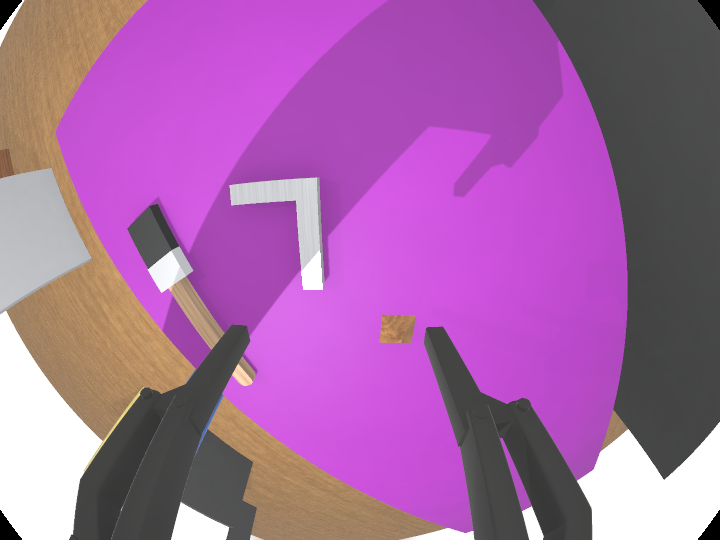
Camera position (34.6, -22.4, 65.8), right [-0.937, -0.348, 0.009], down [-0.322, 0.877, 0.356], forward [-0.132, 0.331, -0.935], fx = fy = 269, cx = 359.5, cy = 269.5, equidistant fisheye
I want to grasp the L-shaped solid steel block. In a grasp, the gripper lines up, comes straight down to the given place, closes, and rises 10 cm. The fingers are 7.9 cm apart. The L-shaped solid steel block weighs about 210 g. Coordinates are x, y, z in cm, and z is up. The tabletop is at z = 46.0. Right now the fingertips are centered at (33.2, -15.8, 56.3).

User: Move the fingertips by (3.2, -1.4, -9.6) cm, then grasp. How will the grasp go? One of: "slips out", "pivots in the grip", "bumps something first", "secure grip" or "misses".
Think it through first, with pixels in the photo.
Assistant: Open fingertips: (259, 233) and (363, 231)
Their height above the table: 0.7 cm
Way in: clear.
The fingers overlap it by 0.6 cm from their tips.
Width at the pads: 1.4 cm
Once gripped, the pads press on it head-on.
Weight: about 210 g
Center of mass: (292, 217), 1.6 cm horizontally from the middle of where it's gripped
The pads can hold that.
Answer: secure grip
